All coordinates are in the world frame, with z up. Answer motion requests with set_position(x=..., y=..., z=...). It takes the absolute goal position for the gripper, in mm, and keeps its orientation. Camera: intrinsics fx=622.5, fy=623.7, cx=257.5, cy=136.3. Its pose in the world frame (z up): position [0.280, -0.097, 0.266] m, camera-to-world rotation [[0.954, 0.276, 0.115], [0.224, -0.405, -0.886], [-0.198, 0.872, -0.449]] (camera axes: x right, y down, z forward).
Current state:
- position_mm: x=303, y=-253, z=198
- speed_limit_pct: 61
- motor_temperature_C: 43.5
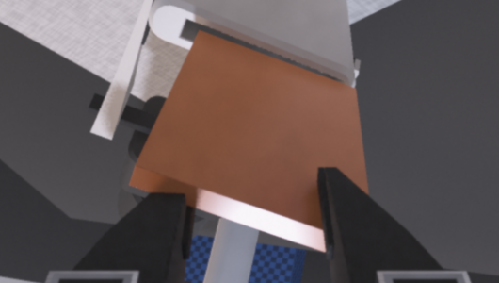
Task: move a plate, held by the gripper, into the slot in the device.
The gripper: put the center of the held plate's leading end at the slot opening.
set_position(x=298, y=-254, z=196)

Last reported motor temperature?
43.5 C

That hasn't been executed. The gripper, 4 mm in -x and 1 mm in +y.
set_position(x=299, y=-252, z=198)
